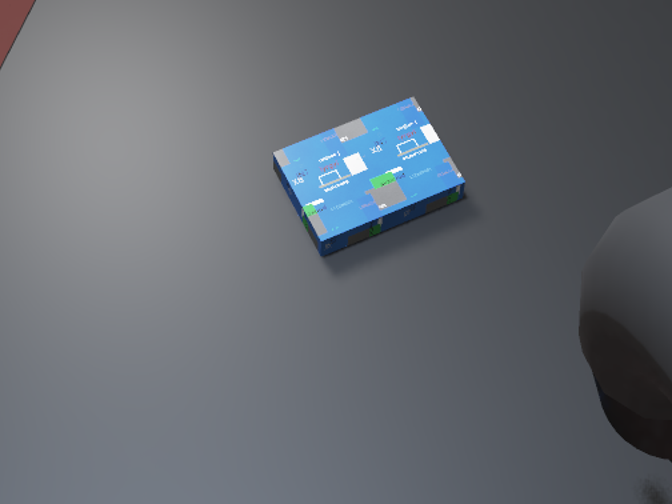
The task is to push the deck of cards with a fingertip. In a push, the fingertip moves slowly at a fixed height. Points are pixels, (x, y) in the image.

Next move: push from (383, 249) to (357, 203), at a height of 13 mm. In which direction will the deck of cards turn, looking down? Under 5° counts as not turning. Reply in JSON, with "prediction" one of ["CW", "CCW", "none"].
{"prediction": "CW"}
